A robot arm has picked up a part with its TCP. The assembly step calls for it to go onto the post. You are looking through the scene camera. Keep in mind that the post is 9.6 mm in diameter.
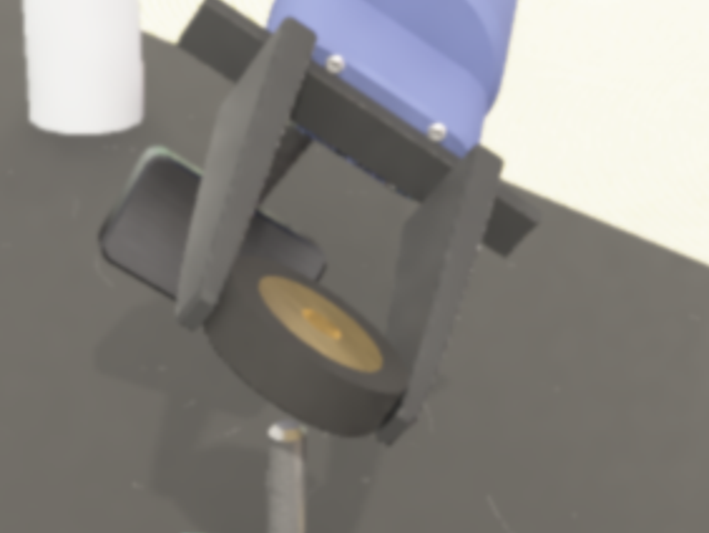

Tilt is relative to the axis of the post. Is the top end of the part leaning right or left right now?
Right
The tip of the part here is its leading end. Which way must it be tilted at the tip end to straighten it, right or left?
right
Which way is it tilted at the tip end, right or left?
left
